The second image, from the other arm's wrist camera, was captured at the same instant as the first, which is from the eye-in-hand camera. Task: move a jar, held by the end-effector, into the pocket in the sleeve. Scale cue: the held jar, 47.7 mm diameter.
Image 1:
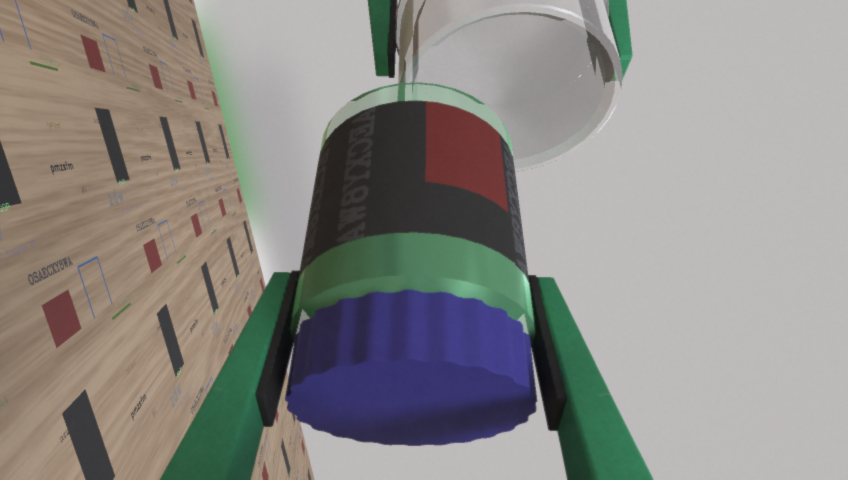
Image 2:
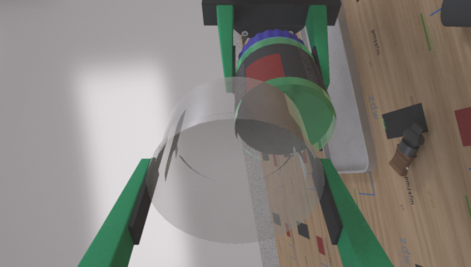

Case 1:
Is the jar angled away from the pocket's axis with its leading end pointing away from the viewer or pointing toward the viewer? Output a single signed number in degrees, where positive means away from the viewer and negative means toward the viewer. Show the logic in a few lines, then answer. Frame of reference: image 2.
Leading end at [285, 130]
50 mm back along its center line: [275, 76]
If it were straight, that would be at [274, 81]
The difference has a component of 5.2 px toward the viewer
At about 1.51 px/mm, that's 5.2 / 1.51 = 3.4 mm
Its back end leans asin(3.4 / 50) = 4° that way, so its leading end points away from the viewer
Answer: 4
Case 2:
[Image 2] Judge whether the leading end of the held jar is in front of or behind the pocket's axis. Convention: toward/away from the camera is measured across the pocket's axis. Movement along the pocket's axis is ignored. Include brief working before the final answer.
Image 2: leading end at [285, 130], pocket at [235, 138]
Image 1: leading end at [416, 155], pocket at [507, 103]
Let g be the gap along the axis, d the offset away from image 2's camera, and s the offset to the right in image 2
s ≈ 22.3 mm
In image 2 it looks 3.7 mm out along the axis: 0.61 g - 0.79 d + 0.12 s = 3.7
In image 1 it looks 9.0 mm out along the axis: 0.7 g + 0.66 d - 0.27 s = 9.0
Solving: g = 13.1 mm, d = 8.8 mm
Answer: behind
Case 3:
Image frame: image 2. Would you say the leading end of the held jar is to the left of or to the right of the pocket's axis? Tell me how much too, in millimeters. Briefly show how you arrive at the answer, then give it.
Leading end at [285, 130], pocket at [235, 138]
Gap along the axis ≈ 13.2 mm
Pushed straight in, it lands at [289, 148]
Its miss has a component of 52.4 px to the right
Scale that way ≈ 2.35 px/mm
Offset = 52.4 / 2.35 = 22.3 mm
Answer: right, 22.3 mm
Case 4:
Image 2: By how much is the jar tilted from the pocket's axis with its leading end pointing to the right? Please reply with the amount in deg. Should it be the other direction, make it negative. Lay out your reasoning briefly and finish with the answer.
Leading end at [285, 130]
50 mm back along its center line: [275, 76]
If it were straight, that would be at [274, 81]
The difference has a component of 1.5 px to the right
At about 1.69 px/mm, that's 1.5 / 1.69 = 0.9 mm
Its back end leans asin(0.9 / 50) = 1° that way, so its leading end points to the left
Answer: -1
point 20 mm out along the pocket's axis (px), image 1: [514, 163]
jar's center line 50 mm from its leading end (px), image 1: [413, 333]
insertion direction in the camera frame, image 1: [0.00, -0.85, 0.53]
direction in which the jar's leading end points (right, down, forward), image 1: [0.01, -0.81, 0.59]
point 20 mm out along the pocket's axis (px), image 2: [235, 112]
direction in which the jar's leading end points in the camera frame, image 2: [-0.01, 0.65, -0.76]
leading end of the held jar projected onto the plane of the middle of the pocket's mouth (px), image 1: [417, 117]
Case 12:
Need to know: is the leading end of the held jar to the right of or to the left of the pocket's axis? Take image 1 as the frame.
left
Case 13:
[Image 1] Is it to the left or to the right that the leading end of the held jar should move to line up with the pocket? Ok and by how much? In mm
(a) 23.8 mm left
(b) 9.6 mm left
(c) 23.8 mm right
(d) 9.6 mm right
c
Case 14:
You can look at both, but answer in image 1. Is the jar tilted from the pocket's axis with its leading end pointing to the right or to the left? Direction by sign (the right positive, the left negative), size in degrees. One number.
0
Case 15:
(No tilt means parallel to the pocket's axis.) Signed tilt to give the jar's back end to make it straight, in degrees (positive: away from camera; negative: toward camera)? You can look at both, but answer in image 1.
+4°
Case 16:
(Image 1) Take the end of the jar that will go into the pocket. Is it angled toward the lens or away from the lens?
Away from the lens
